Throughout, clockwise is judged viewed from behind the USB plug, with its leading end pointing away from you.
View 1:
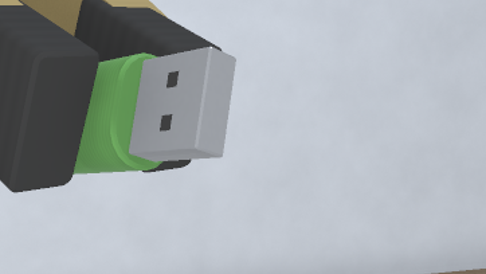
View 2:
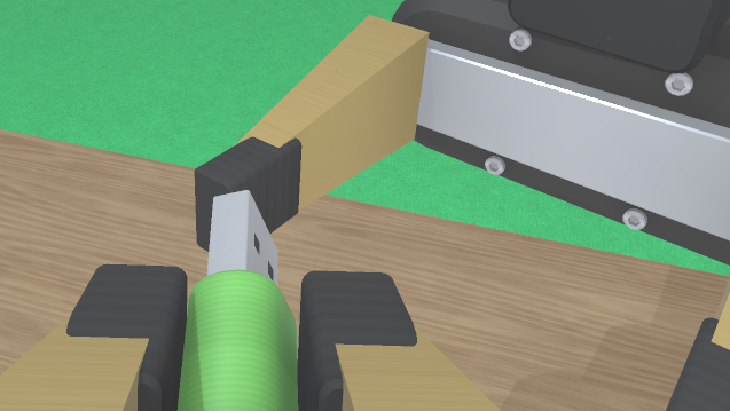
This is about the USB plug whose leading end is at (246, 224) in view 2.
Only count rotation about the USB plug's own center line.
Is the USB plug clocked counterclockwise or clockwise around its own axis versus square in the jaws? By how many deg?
counterclockwise, 20°
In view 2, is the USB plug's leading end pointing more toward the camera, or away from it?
away
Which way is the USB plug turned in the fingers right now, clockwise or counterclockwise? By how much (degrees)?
counterclockwise, 20°
